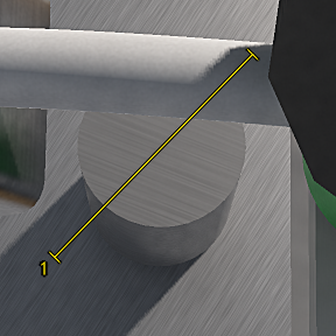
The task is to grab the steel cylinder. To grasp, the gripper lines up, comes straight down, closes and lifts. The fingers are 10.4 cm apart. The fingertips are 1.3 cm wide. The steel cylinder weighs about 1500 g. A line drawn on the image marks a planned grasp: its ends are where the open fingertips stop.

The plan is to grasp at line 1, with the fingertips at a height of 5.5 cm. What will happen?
It's held firmly, and lifts cleanly.
